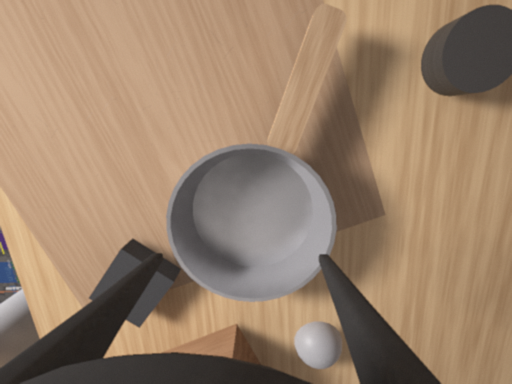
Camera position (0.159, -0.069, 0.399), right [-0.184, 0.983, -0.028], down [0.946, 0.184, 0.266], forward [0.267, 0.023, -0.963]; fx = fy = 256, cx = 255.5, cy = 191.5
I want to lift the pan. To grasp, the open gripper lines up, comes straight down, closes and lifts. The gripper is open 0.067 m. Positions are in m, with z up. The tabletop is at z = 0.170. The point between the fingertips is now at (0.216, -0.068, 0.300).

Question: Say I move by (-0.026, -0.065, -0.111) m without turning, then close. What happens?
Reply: A finger hits the pan on the way in.
